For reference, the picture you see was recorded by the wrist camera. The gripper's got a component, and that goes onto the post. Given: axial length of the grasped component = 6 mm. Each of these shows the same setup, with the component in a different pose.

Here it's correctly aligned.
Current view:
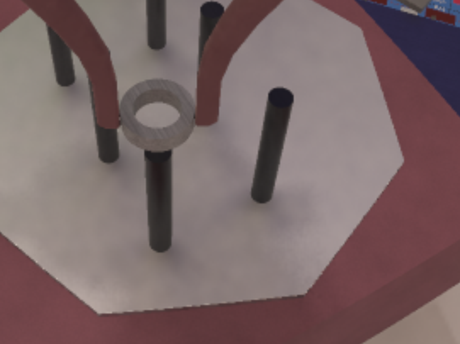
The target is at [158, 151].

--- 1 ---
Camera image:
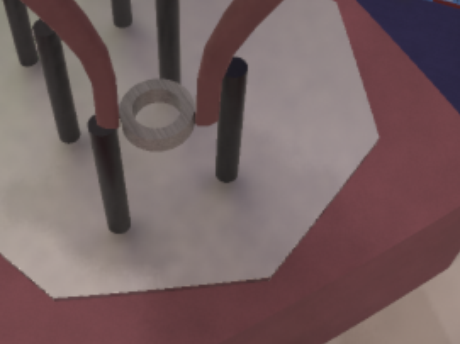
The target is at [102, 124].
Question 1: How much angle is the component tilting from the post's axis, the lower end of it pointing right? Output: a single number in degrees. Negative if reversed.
2
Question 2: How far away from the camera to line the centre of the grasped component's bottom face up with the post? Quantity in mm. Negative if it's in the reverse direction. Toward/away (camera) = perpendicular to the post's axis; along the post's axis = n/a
2
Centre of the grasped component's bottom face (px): [158, 121]
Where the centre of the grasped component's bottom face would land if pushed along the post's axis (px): [158, 124]
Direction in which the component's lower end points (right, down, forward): [0.04, 0.57, 0.82]
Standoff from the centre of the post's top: 1 mm

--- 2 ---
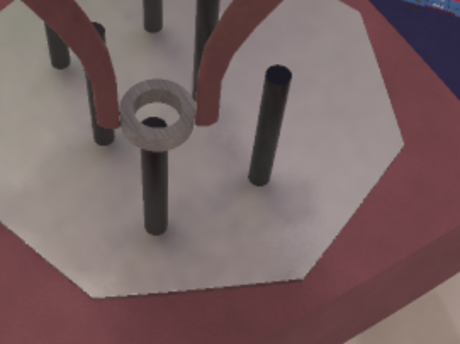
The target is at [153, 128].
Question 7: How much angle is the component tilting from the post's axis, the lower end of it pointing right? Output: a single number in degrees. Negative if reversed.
-2
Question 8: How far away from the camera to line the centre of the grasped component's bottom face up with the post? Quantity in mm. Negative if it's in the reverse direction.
3
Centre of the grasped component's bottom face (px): [157, 121]
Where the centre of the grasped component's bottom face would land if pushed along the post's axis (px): [157, 136]
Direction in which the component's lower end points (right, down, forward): [-0.06, 0.58, 0.81]
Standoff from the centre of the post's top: 7 mm

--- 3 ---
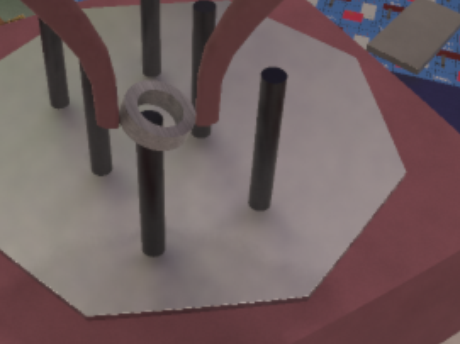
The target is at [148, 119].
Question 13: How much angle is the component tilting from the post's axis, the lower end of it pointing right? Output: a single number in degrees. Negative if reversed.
-19
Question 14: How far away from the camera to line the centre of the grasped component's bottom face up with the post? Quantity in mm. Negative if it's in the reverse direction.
5
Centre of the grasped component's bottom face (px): [153, 122]
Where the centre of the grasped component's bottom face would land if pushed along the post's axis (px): [153, 131]
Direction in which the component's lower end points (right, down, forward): [-0.35, 0.63, 0.69]
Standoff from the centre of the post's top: 3 mm

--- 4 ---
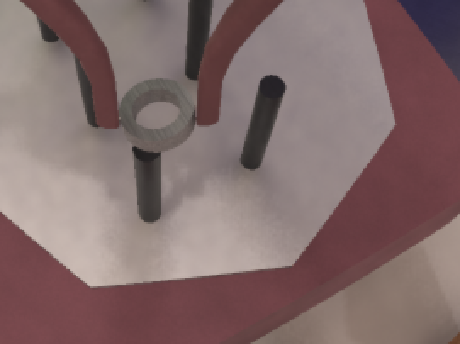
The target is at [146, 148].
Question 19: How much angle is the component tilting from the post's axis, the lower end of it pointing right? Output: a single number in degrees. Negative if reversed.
7
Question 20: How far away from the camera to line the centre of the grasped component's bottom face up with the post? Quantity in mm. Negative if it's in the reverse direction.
-3
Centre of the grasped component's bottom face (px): [159, 121]
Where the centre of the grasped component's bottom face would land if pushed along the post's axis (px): [159, 138]
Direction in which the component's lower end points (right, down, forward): [0.10, 0.54, 0.83]
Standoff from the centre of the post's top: 11 mm

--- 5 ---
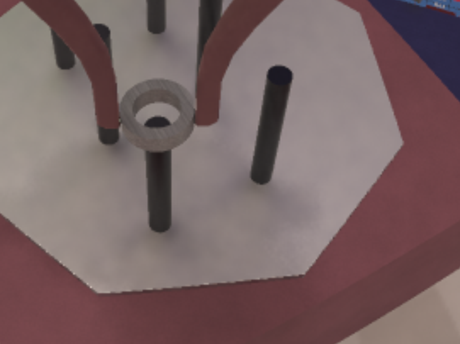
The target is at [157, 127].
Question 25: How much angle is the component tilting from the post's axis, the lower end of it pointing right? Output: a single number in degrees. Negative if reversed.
2
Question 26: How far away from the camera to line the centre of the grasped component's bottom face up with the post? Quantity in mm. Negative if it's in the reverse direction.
6
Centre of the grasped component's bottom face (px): [158, 121]
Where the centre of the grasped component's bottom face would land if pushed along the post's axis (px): [158, 145]
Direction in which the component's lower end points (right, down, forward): [0.02, 0.58, 0.82]
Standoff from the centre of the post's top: 11 mm

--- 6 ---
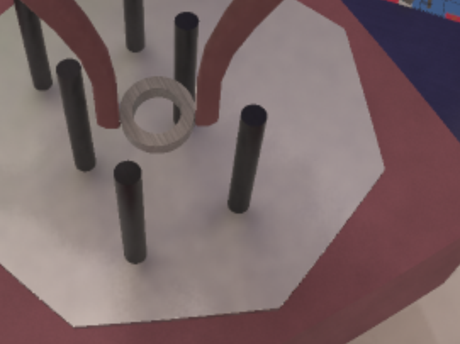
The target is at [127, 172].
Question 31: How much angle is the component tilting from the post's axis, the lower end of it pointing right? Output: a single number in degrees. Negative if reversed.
3
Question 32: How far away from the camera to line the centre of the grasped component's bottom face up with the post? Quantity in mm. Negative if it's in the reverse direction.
-7
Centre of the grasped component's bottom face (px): [157, 119]
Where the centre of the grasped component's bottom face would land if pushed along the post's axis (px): [158, 149]
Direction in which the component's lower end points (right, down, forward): [0.01, 0.37, 0.93]
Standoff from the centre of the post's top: 15 mm

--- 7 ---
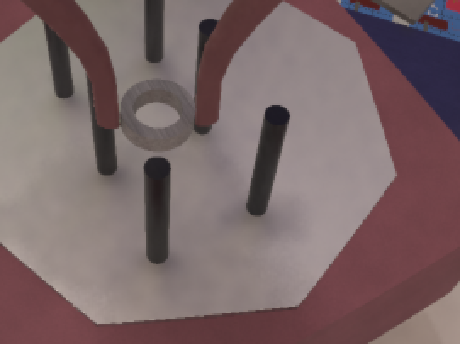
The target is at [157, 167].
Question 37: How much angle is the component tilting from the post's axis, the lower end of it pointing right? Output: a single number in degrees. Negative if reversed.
-2
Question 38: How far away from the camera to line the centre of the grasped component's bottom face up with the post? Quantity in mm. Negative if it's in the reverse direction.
-1
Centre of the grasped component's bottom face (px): [156, 121]
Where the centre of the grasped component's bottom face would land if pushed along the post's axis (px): [156, 164]
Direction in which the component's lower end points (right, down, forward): [-0.08, 0.58, 0.81]
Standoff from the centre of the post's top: 21 mm
